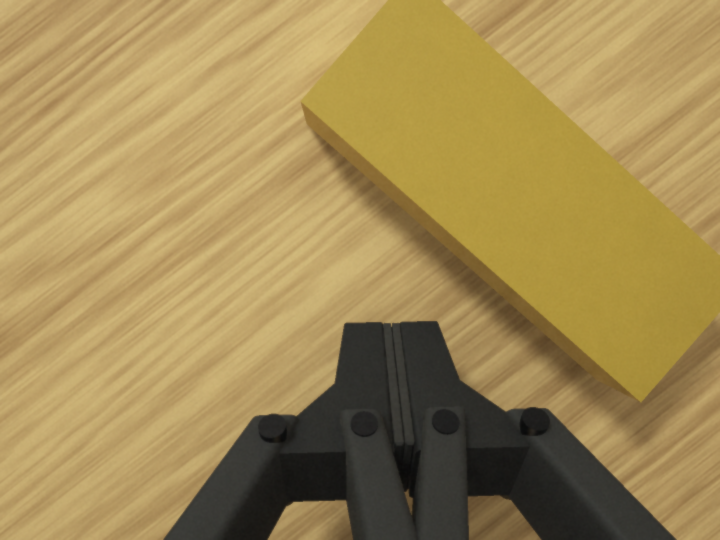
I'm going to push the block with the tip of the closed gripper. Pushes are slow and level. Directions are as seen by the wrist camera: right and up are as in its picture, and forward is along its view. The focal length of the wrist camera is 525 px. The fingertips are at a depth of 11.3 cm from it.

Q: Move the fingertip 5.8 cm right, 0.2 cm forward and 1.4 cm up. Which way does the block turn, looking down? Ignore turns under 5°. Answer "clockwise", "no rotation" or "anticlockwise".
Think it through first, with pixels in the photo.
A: The push goes from (389, 349) to (653, 284).
In the photo, it goes mostly right.
The center of mass is at (513, 197).
The push's line passes below the center of mass.
Pushing right, below the center of mass, turns it counterclockwise.
Answer: anticlockwise

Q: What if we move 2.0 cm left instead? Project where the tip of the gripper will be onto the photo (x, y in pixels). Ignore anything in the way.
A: (297, 349)

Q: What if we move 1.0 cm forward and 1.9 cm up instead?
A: (386, 260)

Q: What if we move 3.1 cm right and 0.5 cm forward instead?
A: (524, 345)
